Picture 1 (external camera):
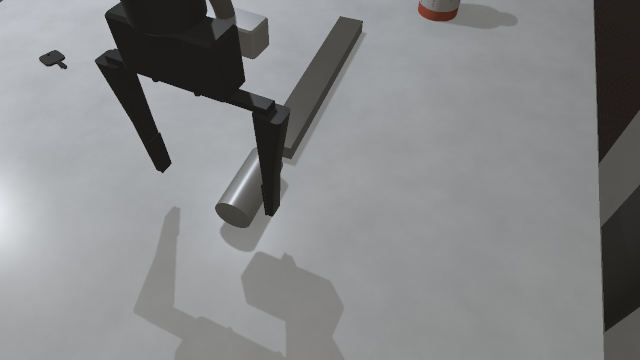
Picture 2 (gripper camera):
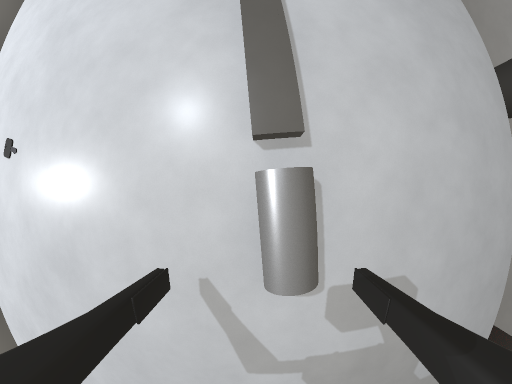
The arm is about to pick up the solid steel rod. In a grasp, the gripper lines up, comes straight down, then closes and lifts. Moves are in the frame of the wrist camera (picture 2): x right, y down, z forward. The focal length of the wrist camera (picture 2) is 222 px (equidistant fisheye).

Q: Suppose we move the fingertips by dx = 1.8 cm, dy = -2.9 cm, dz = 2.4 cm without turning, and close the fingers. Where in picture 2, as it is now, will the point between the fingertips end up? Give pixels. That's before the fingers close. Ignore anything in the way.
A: (289, 225)

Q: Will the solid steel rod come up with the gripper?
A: Yes

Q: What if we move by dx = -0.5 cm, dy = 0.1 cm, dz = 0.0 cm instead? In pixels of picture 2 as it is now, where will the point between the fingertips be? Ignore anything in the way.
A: (251, 285)

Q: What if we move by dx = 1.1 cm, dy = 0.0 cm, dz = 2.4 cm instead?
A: (277, 269)
